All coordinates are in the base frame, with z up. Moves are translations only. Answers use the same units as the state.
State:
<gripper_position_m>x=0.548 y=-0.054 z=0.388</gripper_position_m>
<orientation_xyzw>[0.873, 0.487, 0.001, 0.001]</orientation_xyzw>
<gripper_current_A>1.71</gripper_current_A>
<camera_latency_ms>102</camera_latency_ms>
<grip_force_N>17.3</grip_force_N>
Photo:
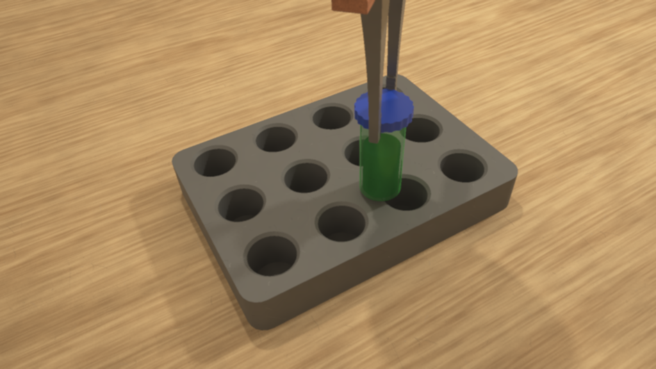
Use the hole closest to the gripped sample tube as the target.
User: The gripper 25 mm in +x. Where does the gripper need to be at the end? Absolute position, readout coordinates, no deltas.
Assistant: x=0.573 y=-0.054 z=0.388
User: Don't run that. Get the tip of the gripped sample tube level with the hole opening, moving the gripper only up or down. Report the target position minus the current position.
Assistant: x=0.000 y=0.000 z=-0.002
